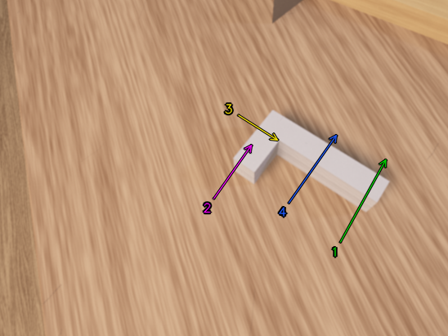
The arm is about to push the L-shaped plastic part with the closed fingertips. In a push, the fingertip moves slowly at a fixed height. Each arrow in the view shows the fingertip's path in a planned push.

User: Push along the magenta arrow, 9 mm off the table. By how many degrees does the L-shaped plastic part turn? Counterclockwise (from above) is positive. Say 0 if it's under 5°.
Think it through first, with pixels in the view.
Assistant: The push goes from (213, 198) to (251, 145).
In the view, it goes mostly up.
The center of mass is at (303, 159).
The push's line passes left of the center of mass.
Pushing up, left of the center of mass, turns it clockwise.
Answer: -22
